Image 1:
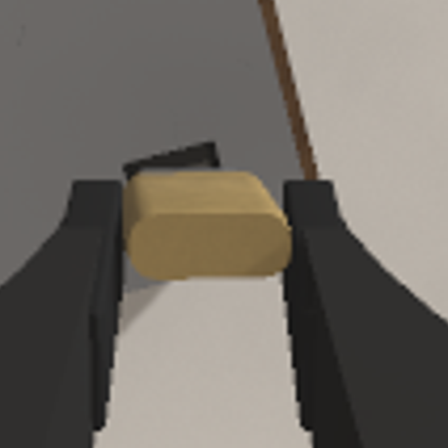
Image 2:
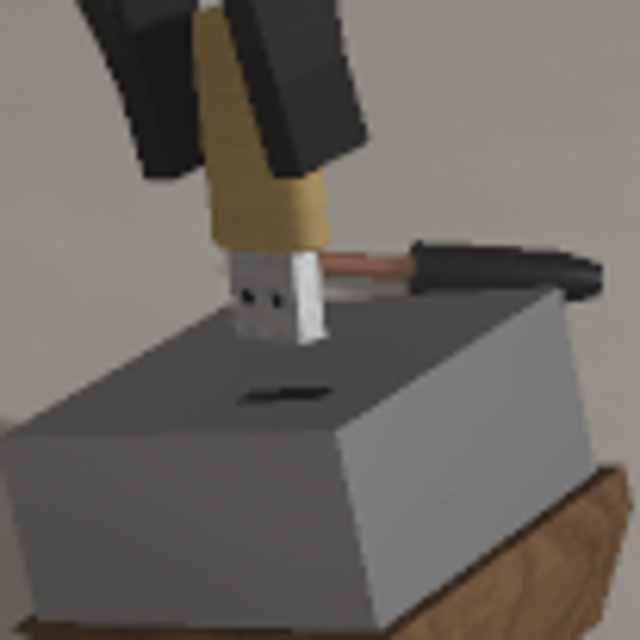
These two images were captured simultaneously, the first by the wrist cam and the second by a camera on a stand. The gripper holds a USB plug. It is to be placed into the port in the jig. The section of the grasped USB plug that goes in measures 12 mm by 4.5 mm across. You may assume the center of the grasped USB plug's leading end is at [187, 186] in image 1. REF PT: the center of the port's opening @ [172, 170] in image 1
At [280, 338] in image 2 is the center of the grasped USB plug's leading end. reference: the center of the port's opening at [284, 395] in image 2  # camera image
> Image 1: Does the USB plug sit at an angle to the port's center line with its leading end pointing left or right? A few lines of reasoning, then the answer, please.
Leading end at [187, 186]
30 mm back along its center line: [202, 225]
If it were straight, that would be at [191, 254]
The difference has a component of 10.7 px right
At about 9.14 px/mm, that's 10.7 / 9.14 = 1.2 mm
Its back end leans asin(1.2 / 30) = 2° that way, so its leading end points left
So: Left
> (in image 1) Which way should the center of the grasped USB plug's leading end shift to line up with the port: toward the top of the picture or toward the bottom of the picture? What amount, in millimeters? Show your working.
Leading end at [187, 186], port at [172, 170]
Gap along the axis ≈ 8.0 mm
Pushed straight in, it lands at [186, 172]
Its miss has a component of 2.1 px toward the bottom of the picture
Scale that way ≈ 7.29 px/mm
Offset = 2.1 / 7.29 = 0.3 mm
So: Up, 0.3 mm
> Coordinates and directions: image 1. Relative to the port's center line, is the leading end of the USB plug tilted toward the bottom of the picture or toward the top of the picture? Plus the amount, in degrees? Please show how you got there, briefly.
Leading end at [187, 186]
30 mm back along its center line: [202, 225]
If it were straight, that would be at [191, 254]
The difference has a component of 27.9 px toward the top of the picture
At about 8.69 px/mm, that's 27.9 / 8.69 = 3.2 mm
Its back end leans asin(3.2 / 30) = 6° that way, so its leading end points toward the bottom of the picture
So: Down, 6 degrees
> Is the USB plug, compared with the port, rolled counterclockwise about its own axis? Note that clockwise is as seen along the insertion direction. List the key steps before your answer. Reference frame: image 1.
Across its leading end, its midline runs from [140, 187] to [234, 186]
Matched to the port, that would run from [142, 199] to [233, 174]
So it's rolled about 15° clockwise
So: No
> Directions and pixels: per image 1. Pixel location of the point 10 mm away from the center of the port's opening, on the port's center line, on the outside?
[173, 188]
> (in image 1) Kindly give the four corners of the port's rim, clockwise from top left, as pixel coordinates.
[121, 164], [214, 139], [223, 175], [132, 199]
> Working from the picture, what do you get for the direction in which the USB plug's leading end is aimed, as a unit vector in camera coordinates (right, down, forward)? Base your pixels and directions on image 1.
[-0.06, -0.17, 0.98]
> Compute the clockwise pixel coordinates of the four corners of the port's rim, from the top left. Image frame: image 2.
[232, 402], [253, 390], [337, 387], [316, 400]
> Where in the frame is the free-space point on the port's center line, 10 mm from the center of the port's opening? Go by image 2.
[268, 322]
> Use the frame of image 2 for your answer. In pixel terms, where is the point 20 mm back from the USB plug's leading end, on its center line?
[265, 186]
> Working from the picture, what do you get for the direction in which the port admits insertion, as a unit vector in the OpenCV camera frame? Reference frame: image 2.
[0.26, 0.94, 0.23]
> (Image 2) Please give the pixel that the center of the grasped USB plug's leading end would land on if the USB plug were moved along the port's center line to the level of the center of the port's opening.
[292, 396]
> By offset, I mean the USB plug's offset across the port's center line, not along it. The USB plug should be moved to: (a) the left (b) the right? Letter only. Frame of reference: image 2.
a
